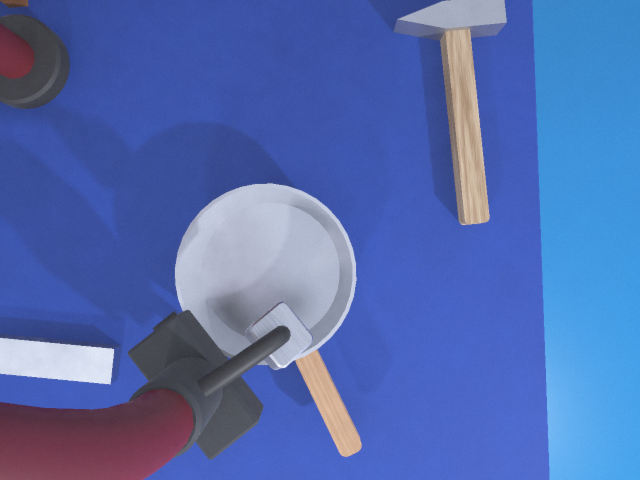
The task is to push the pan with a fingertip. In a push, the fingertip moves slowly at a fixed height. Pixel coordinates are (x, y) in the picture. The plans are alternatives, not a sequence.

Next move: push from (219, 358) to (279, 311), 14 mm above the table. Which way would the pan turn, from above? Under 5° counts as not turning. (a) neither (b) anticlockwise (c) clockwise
b

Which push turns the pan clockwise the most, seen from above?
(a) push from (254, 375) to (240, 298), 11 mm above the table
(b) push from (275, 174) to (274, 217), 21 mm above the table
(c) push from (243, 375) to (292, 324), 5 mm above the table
(a)

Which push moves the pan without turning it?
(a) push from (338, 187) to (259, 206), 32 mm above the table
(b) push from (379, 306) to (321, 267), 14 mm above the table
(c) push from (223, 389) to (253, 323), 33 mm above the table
(c)

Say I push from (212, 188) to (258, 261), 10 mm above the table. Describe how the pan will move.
It slides along with almost no turn.

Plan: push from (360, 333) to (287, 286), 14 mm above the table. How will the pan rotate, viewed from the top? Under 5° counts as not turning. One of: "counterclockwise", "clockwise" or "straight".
straight

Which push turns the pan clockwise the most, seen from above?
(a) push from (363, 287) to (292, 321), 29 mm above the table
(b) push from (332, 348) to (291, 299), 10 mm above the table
(a)

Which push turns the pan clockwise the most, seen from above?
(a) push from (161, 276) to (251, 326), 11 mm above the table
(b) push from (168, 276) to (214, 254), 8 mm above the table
(b)
